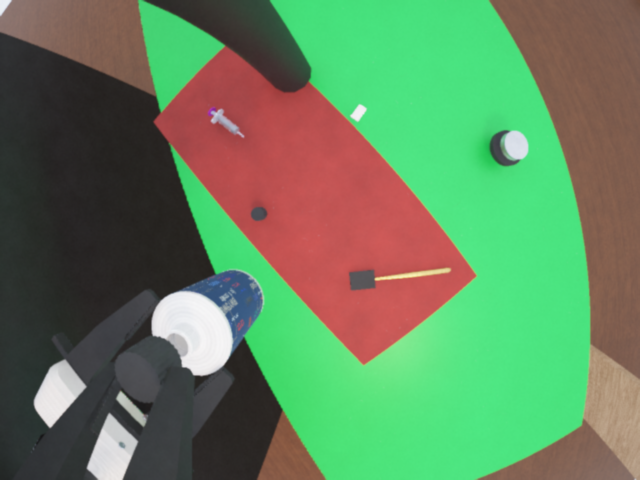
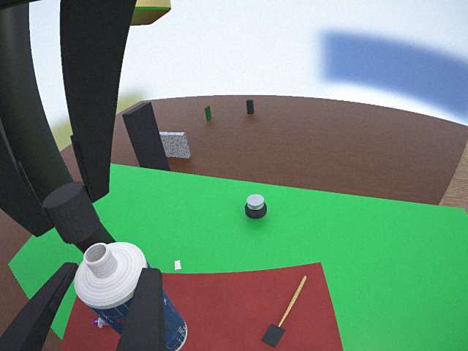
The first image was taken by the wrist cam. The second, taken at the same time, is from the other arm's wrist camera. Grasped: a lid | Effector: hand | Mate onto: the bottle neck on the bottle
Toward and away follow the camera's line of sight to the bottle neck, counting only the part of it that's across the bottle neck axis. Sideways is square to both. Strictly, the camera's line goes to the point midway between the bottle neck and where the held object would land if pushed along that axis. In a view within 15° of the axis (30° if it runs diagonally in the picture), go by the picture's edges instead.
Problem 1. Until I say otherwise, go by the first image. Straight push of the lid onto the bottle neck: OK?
Yes. It's lined up and straight, so push it straight on.
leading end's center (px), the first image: (160, 359)
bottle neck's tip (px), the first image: (176, 345)
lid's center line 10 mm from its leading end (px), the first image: (148, 368)
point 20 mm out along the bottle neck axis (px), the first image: (156, 362)
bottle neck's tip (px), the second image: (95, 252)
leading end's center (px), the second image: (80, 228)
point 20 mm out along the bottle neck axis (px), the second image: (77, 222)
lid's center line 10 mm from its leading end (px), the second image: (71, 211)
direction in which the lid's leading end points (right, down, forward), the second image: [0.11, 0.88, 0.47]
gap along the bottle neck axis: 16.2 mm
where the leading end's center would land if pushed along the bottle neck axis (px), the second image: (95, 252)
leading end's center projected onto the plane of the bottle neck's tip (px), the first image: (176, 345)
